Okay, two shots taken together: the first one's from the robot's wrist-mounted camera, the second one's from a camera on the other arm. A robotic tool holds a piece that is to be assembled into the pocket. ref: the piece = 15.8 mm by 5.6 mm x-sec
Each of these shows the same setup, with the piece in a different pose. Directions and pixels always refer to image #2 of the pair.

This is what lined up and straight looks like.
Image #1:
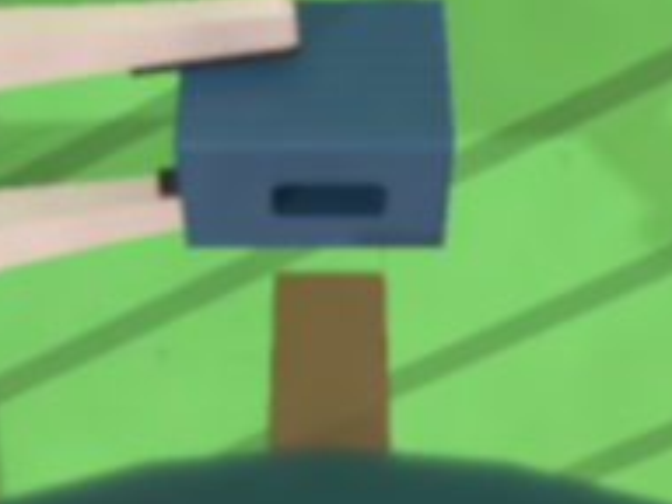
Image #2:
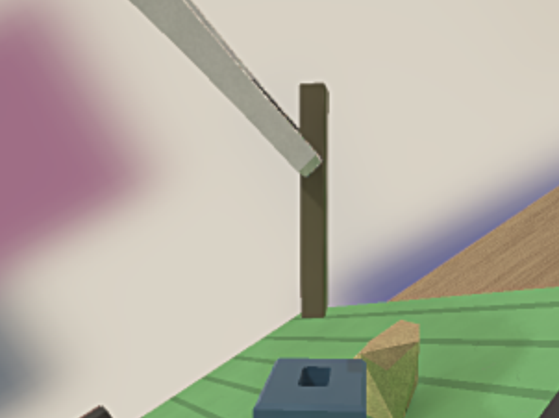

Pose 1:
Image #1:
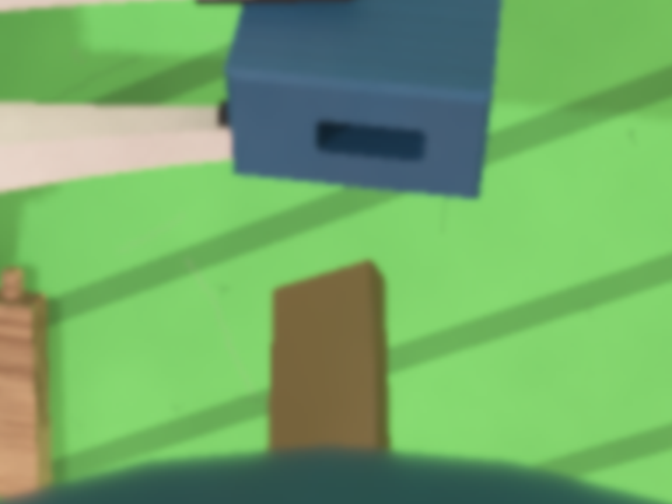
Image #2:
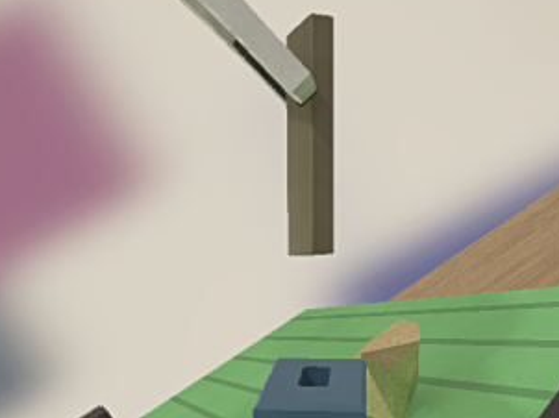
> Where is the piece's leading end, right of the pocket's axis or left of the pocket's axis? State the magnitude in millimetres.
left, 1 mm

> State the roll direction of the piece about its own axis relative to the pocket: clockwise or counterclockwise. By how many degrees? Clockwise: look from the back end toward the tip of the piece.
counterclockwise, 26 degrees
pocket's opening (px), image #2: (315,376)

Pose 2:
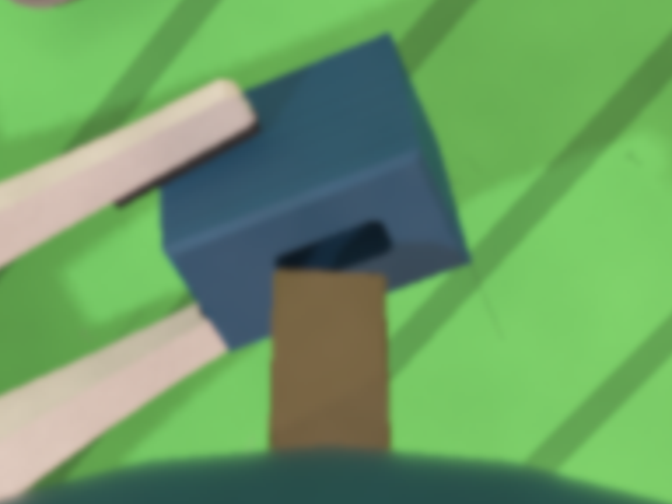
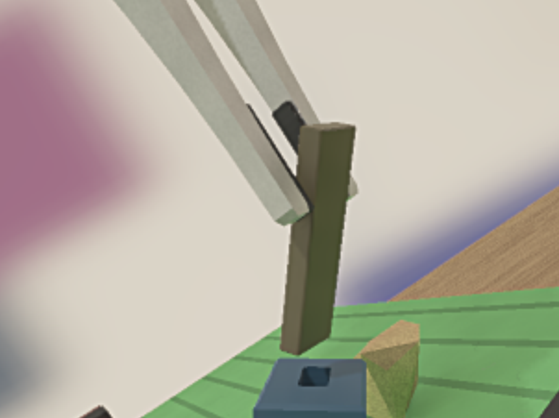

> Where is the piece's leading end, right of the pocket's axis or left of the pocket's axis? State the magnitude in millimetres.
left, 2 mm

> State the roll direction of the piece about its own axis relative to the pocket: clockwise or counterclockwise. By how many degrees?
clockwise, 25 degrees
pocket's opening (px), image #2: (315,376)

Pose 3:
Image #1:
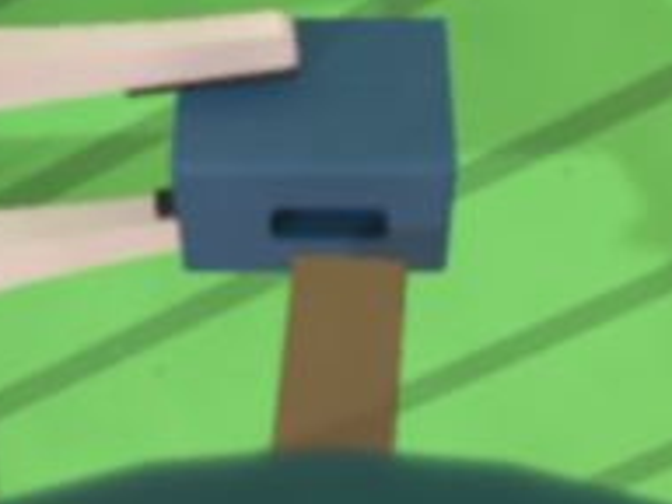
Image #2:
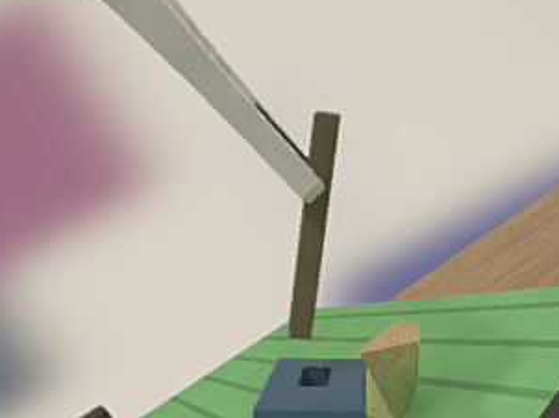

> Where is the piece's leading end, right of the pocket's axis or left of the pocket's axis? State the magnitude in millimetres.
left, 3 mm

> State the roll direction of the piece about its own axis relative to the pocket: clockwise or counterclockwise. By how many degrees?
counterclockwise, 1 degree
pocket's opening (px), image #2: (315,376)

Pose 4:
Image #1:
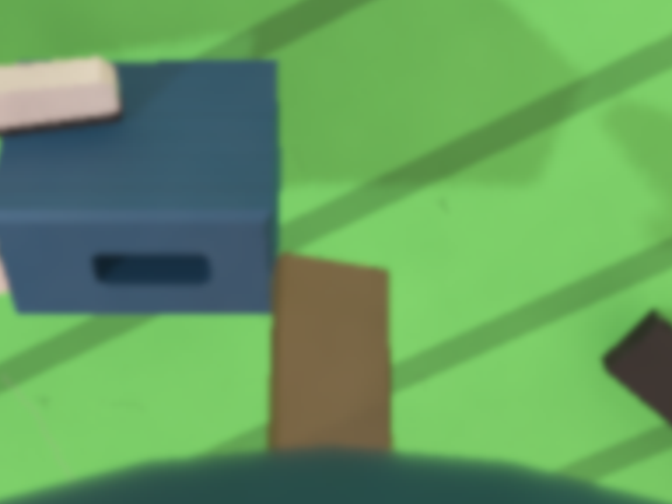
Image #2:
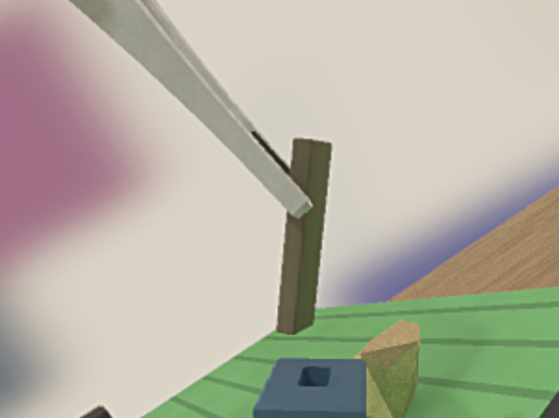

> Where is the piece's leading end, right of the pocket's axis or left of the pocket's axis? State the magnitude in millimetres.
left, 5 mm

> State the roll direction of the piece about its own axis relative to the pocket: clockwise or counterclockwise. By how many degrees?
clockwise, 16 degrees
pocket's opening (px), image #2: (315,376)

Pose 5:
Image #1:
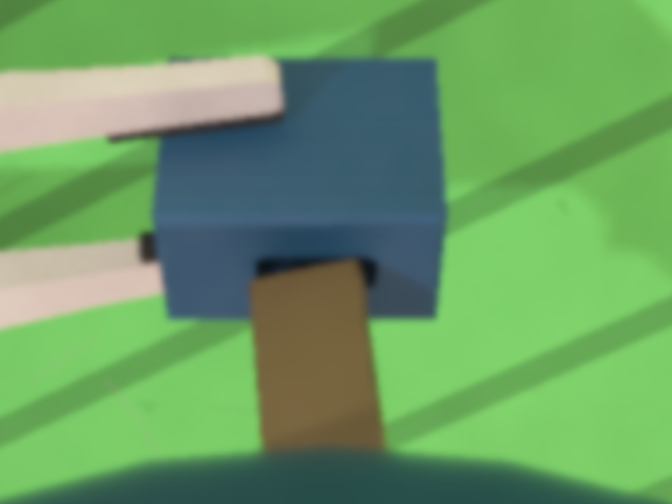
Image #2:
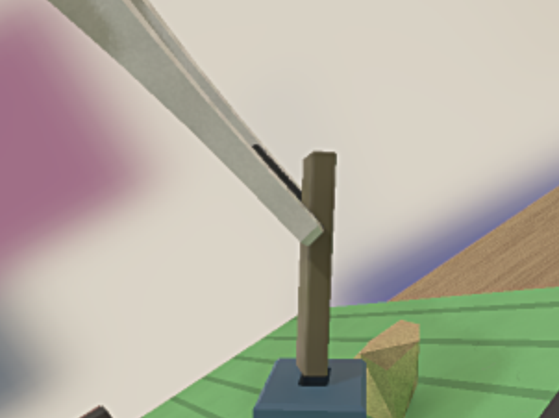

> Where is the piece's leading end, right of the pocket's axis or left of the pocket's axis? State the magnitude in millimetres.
left, 1 mm

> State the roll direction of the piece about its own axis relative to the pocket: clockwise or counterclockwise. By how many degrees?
counterclockwise, 12 degrees
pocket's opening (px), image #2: (315,376)
